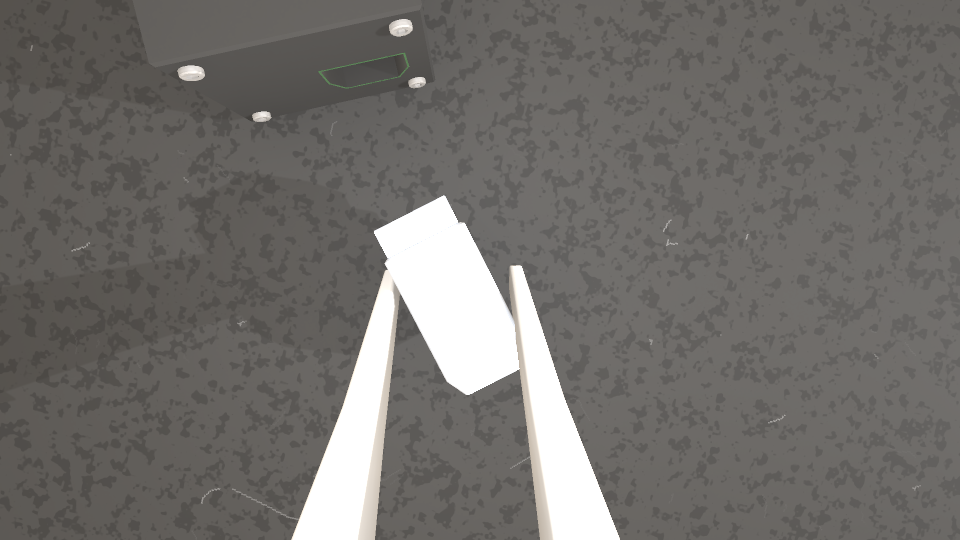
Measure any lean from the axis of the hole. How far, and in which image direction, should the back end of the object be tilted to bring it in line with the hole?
14° to the left

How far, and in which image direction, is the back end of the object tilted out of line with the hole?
14° to the right

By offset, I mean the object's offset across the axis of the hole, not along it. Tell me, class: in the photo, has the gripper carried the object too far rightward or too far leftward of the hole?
It has carried it too far rightward.

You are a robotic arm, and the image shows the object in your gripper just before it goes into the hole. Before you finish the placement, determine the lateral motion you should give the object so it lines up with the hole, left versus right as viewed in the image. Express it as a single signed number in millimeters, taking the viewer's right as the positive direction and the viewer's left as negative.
-2.8 mm

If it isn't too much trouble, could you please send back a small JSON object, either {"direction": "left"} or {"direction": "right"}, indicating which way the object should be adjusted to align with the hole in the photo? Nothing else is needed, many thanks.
{"direction": "left"}
